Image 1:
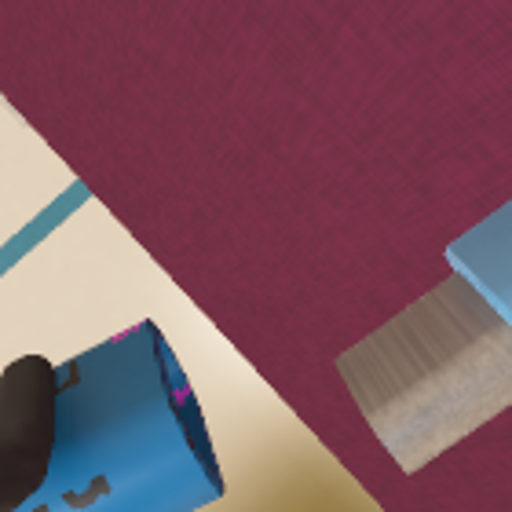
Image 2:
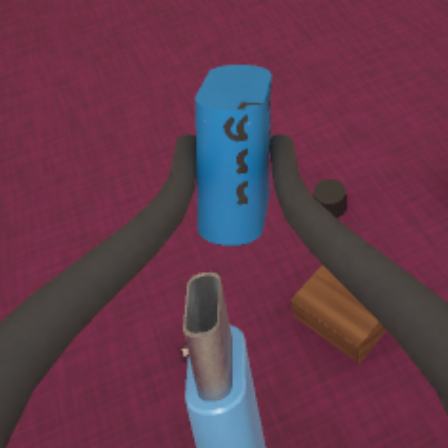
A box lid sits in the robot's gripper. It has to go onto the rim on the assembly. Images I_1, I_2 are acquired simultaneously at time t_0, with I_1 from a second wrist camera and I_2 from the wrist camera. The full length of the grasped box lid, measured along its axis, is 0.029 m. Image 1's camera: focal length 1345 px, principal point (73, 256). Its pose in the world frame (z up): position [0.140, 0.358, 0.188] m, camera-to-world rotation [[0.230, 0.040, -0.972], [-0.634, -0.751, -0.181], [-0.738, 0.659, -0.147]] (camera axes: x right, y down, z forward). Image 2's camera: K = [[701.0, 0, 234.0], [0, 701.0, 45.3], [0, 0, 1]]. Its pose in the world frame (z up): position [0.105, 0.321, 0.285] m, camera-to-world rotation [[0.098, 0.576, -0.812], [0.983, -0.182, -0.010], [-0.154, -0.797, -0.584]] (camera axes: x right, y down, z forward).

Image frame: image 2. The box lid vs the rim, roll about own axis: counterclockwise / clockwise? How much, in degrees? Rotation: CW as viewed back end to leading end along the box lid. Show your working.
Across its leading end, its midline runs from (204, 209) to (266, 213)
Matched to the rim, that would run from (203, 211) to (266, 211)
So it's rolled about 8° clockwise
So: 8° clockwise
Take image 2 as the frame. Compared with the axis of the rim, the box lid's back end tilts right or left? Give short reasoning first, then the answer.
Leading end at (235, 211)
20 mm back along its center line: (235, 125)
If it were straight, that would be at (219, 127)
The difference has a component of 15.8 px right
At about 4.85 px/mm, that's 15.8 / 4.85 = 3.3 mm
Its back end leans asin(3.3 / 20) = 9° that way, so its leading end points left
So: right
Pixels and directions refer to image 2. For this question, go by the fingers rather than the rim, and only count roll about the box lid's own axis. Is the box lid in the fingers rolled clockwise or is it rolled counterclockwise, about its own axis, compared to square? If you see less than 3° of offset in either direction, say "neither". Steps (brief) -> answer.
Across its leading end, its midline runs from (204, 209) to (266, 213)
Square in the fingers, that would run from (203, 211) to (266, 211)
So it's rolled about 8° clockwise
So: clockwise
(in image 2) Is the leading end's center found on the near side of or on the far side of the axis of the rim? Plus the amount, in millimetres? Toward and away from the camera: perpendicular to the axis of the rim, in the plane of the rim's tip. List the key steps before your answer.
Image 2: leading end at (235, 211), rim at (202, 302)
Image 1: leading end at (185, 401), rim at (369, 414)
Let g be the gap along the axis, d the offset away from image 2's camera, and s the offset to the right in image 2
s ≈ 10.5 mm
In image 2 it looks 16.3 mm out along the axis: 0.8 g + 0.59 d - 0.02 s = 16.3
In image 1 it looks 14.9 mm out along the axis: 1.0 g - 0.06 d + 0.02 s = 14.9
Solving: g = 15.1 mm, d = 7.5 mm
So: 7.5 mm to the far side
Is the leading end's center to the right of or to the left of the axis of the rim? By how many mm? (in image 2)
10.5 mm right
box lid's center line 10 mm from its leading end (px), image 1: (104, 442)
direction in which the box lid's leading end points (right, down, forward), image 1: [0.87, -0.47, -0.14]
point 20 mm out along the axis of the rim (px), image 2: (185, 220)
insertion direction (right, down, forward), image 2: [0.16, 0.94, 0.30]
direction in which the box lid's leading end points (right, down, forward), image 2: [0.00, 0.96, 0.29]
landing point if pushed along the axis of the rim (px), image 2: (246, 271)
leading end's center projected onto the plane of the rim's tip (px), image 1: (299, 317)
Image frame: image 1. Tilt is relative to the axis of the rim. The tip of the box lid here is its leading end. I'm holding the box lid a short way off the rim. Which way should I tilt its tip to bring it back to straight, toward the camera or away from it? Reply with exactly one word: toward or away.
toward
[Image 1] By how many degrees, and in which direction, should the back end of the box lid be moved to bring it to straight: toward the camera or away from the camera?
3°, away from the camera
